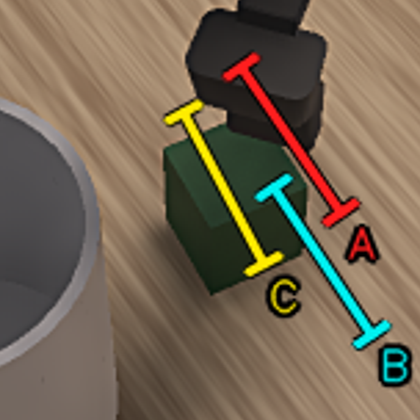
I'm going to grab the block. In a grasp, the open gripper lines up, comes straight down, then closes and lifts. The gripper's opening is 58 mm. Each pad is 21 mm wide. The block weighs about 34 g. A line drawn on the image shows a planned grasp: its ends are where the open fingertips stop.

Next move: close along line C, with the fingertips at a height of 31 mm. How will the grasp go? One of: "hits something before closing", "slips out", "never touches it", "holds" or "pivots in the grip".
holds
